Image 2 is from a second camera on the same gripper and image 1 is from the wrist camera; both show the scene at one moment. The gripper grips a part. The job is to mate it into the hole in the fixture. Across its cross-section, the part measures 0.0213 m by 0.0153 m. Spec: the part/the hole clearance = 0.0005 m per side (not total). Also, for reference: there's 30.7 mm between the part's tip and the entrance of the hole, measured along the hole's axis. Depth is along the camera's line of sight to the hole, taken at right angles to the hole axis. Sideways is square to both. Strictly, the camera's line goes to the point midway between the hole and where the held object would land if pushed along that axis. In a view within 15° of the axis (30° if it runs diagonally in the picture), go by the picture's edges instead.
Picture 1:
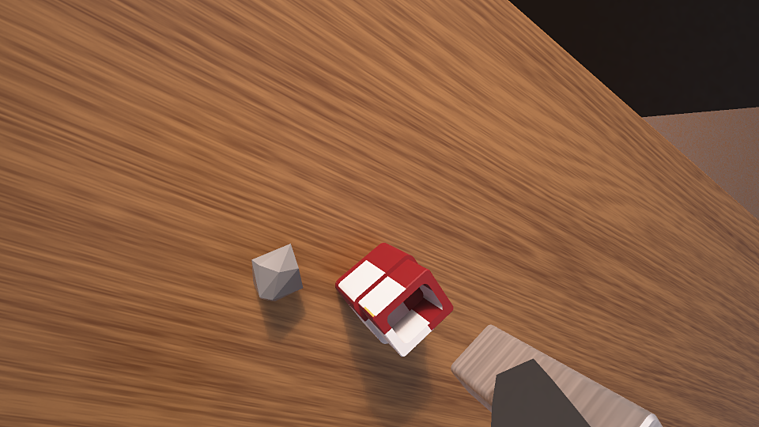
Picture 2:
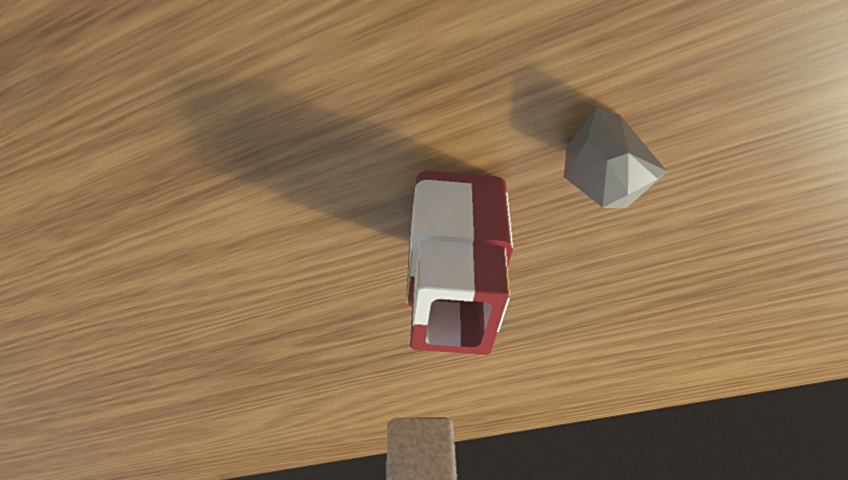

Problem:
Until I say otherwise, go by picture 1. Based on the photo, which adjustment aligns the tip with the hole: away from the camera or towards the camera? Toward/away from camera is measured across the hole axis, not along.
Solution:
towards
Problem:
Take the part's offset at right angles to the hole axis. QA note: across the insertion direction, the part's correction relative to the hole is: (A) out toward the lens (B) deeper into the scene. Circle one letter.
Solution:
A
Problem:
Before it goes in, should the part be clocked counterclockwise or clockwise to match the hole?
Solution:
clockwise
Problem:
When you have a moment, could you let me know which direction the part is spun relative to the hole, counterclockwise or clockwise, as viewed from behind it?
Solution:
Counterclockwise
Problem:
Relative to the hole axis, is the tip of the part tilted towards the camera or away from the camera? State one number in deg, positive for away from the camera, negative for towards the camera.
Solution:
+3
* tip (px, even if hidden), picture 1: [479, 358]
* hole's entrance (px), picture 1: [415, 313]
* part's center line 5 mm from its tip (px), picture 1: [489, 364]
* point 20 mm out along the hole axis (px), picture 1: [442, 334]
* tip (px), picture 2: [418, 435]
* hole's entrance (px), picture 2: [457, 324]
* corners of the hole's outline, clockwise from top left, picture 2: [431, 297], [493, 302], [479, 348], [423, 344]
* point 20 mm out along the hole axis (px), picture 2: [457, 390]
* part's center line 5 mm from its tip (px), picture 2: [419, 455]
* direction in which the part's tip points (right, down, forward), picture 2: [-0.03, -0.74, 0.67]
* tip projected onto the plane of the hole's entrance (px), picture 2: [422, 329]
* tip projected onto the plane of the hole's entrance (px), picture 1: [432, 322]
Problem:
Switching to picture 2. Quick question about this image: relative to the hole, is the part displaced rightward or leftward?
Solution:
It's displaced leftward.
